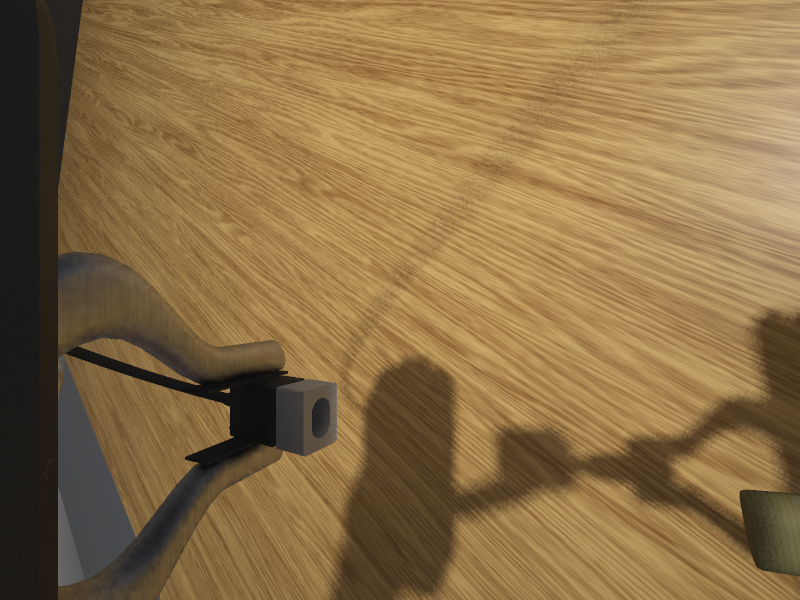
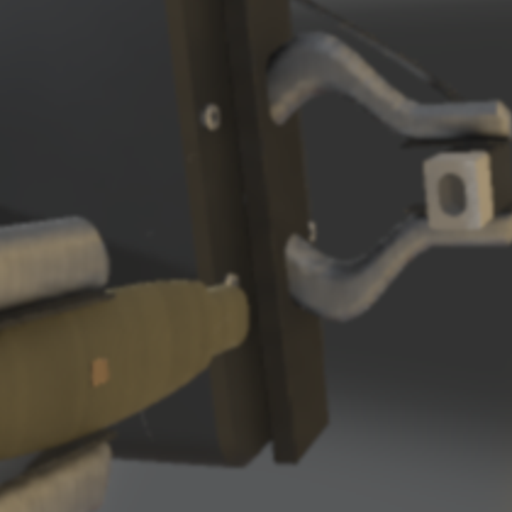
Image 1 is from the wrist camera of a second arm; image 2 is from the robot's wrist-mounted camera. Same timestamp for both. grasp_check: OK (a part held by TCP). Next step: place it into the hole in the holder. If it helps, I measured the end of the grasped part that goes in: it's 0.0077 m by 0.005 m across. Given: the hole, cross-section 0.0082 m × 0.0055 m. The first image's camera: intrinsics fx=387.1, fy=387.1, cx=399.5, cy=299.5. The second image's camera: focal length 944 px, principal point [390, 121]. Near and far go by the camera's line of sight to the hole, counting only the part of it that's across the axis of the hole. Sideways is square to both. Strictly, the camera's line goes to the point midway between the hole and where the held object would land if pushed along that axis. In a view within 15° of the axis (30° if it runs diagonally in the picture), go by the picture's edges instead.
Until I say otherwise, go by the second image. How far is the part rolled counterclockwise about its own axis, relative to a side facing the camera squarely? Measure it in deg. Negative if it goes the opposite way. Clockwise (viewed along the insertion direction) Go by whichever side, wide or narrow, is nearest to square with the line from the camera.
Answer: -20

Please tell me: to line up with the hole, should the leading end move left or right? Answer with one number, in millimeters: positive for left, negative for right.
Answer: -5.9

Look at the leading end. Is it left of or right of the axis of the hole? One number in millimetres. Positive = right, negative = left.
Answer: -5.9

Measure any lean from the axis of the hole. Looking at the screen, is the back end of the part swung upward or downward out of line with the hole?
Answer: upward

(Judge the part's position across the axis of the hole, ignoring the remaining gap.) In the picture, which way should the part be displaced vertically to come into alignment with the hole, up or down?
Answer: Up

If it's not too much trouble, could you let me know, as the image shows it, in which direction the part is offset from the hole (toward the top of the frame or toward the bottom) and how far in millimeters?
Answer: Toward the bottom of the frame, 0.7 mm

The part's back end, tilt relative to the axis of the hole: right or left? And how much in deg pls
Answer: Left, 1°

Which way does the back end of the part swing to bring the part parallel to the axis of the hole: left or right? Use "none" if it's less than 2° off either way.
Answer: none

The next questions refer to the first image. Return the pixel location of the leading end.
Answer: [748, 528]

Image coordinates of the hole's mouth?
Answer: [321, 417]

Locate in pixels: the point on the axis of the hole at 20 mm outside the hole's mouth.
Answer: [405, 435]

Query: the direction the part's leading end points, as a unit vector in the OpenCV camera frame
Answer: [-0.85, 0.14, 0.51]

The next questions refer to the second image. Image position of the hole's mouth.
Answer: [452, 195]

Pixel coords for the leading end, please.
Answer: [230, 314]

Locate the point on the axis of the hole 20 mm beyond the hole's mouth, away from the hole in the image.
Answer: [411, 222]

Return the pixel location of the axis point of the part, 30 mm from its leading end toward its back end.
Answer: [51, 377]

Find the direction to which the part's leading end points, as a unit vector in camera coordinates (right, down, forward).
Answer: [0.41, -0.01, 0.91]

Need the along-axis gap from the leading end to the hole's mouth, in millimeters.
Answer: 65.4 mm

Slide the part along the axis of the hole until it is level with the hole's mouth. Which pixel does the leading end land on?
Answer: [422, 195]

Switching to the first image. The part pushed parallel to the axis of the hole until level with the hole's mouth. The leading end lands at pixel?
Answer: [299, 426]
